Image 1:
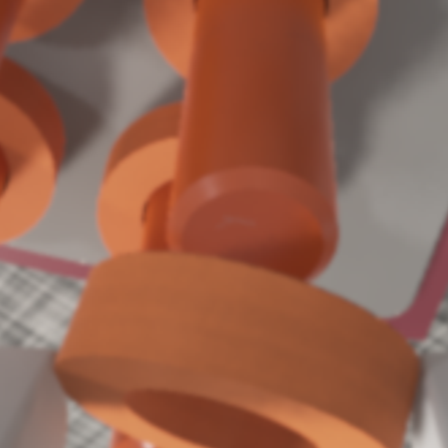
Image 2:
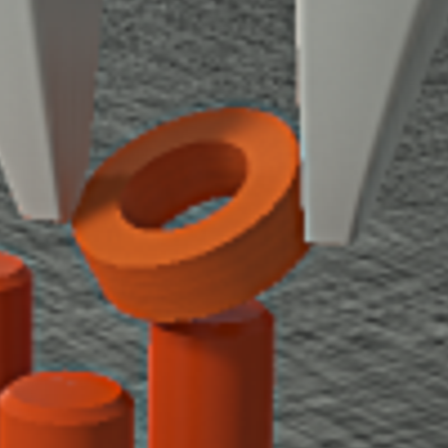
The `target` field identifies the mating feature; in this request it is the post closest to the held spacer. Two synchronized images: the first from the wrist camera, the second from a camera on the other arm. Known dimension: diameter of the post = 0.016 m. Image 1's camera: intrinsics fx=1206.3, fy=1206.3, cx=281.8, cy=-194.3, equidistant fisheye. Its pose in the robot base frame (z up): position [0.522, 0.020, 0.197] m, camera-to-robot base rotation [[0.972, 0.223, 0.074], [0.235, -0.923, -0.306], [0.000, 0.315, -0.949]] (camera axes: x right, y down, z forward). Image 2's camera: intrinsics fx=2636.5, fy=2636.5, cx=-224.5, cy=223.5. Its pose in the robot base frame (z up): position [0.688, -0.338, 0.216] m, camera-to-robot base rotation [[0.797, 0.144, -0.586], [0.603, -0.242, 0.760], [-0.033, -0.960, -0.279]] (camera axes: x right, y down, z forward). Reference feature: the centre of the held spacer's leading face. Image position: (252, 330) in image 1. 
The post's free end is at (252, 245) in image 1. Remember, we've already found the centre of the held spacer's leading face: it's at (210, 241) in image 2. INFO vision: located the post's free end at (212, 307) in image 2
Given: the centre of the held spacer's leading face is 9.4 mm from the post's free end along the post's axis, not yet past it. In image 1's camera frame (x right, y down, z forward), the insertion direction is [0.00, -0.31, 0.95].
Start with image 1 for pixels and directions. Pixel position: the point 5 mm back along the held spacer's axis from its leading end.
(236, 381)
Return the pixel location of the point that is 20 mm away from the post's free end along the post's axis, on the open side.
(247, 400)
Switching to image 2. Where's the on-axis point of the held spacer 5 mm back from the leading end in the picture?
(196, 212)
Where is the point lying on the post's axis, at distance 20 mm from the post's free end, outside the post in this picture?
(214, 156)
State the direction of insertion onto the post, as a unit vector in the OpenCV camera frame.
[0.03, 0.96, 0.28]
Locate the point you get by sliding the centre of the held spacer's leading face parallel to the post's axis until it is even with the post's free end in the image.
(209, 312)
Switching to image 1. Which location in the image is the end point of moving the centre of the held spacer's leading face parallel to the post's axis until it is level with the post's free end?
(254, 262)
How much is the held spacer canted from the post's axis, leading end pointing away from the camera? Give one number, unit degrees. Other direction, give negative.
-27
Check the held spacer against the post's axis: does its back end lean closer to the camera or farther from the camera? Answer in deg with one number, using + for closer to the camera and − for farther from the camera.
-27
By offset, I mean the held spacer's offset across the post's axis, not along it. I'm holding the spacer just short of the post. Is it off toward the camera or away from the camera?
It's off away from the camera.
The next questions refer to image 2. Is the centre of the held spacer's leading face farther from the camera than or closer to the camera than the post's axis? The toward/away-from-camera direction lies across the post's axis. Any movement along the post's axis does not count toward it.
closer
